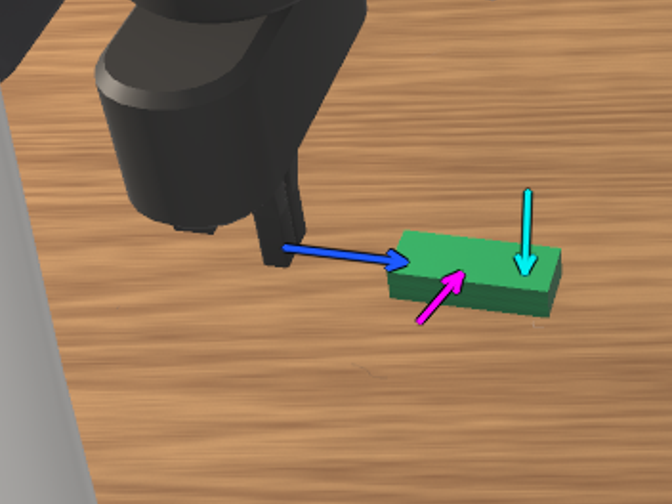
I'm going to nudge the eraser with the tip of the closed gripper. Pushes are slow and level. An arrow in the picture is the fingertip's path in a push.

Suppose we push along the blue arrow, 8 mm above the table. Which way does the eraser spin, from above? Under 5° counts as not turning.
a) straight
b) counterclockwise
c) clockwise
a
